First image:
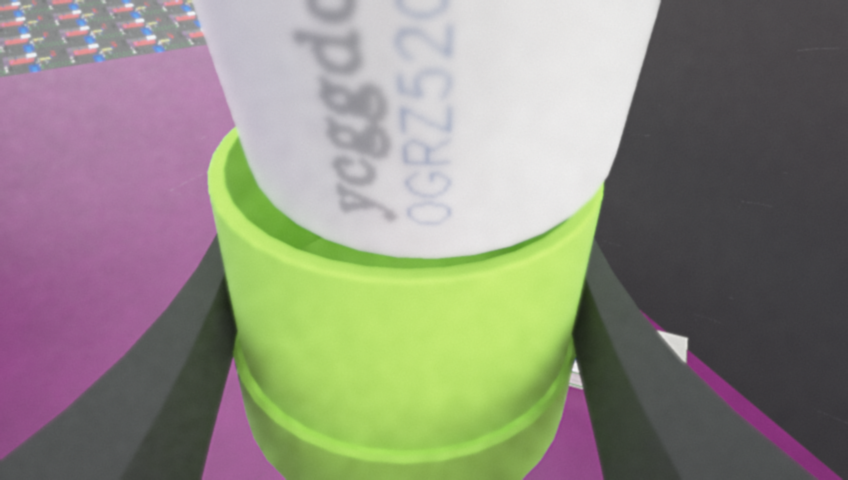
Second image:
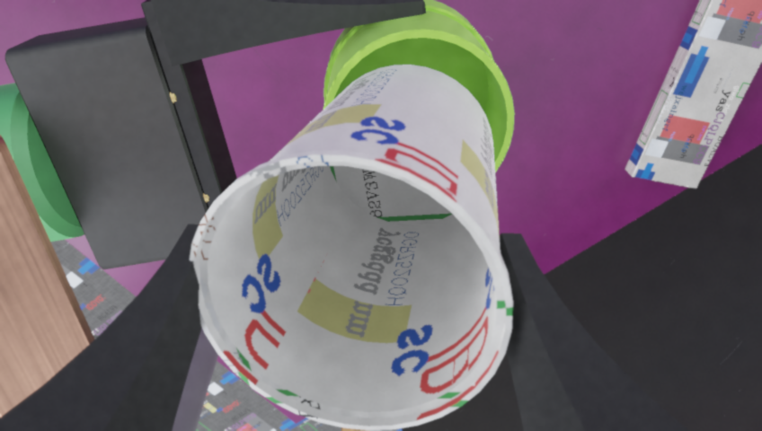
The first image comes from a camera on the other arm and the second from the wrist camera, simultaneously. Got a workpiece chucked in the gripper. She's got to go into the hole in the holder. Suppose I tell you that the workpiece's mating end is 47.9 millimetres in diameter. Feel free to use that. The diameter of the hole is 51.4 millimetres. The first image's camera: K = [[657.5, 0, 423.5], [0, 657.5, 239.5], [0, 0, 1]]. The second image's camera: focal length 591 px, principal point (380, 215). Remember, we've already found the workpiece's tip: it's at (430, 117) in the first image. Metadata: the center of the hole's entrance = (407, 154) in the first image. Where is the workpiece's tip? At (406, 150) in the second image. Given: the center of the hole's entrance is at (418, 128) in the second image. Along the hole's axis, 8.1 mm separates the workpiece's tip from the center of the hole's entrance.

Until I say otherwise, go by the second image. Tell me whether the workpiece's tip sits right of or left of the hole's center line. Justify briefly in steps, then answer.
Leading end at (406, 150), hole at (418, 128)
Gap along the axis ≈ 8.1 mm
Pushed straight in, it lands at (404, 140)
Its miss has a component of 15.6 px left
Scale that way ≈ 3.45 px/mm
Offset = 15.6 / 3.45 = 4.5 mm
=> left

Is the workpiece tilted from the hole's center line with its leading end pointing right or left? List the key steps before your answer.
Leading end at (406, 150)
50 mm back along its center line: (372, 236)
If it were straight, that would be at (420, 243)
The difference has a component of 45.8 px left
At about 4.85 px/mm, that's 45.8 / 4.85 = 9.4 mm
Its tail end leans asin(9.4 / 50) = 11° that way, so its leading end points right
=> right

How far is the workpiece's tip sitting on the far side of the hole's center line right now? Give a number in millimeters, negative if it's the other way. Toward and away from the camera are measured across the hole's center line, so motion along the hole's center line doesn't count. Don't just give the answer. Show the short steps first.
The second image: leading end at (406, 150), hole at (418, 128)
The first image: leading end at (430, 117), hole at (407, 154)
Let g be the gap along the axis, d the offset away from the second image's camera, and s the offset to the right in the second image
s ≈ -4.5 mm
In the second image it looks 5.3 mm out along the axis: 0.35 g + 0.93 d + 0.03 s = 5.3
In the first image it looks 4.8 mm out along the axis: 0.87 g + 0.02 d + 0.5 s = 4.8
Solving: g = 8.0 mm, d = 2.8 mm
=> 2.8

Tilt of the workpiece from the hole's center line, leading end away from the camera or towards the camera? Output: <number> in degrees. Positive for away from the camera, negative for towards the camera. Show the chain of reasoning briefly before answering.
Leading end at (406, 150)
50 mm back along its center line: (372, 236)
If it were straight, that would be at (420, 243)
The difference has a component of 13.4 px towards the camera
At about 4.17 px/mm, that's 13.4 / 4.17 = 3.2 mm
Its tail end leans asin(3.2 / 50) = 4° that way, so its leading end points away from the camera
=> 4
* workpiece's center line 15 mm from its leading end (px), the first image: (427, 12)
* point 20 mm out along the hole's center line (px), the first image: (409, 15)
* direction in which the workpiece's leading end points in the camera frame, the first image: [0.03, 0.66, 0.75]
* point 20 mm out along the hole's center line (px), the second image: (424, 155)
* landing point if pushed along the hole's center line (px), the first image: (428, 170)

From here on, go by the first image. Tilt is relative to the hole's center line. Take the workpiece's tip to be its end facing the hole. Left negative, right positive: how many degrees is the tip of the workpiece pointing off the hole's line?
3°

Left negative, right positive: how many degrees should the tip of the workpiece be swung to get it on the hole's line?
-3°
